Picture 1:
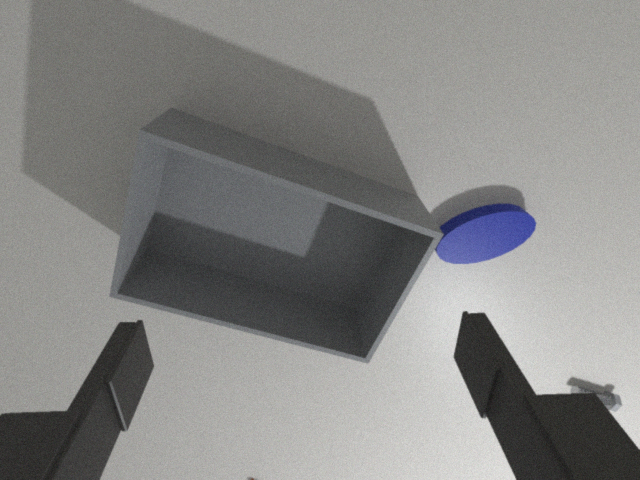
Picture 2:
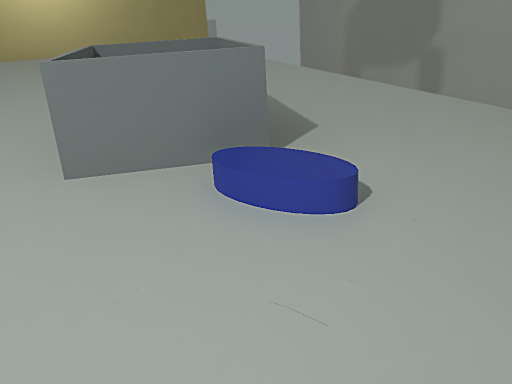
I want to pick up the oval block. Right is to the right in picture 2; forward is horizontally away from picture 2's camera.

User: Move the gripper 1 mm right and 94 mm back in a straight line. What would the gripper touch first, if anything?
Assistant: Nothing
